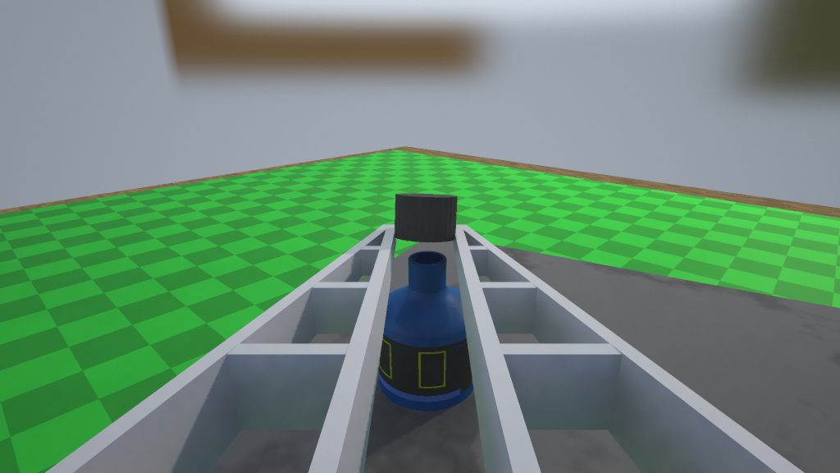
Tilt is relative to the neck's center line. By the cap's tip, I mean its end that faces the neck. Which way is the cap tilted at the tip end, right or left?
Left

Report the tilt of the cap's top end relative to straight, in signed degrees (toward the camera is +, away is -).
-12°

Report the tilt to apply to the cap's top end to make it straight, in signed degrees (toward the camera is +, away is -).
+12°

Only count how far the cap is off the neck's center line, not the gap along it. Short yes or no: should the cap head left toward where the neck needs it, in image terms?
No
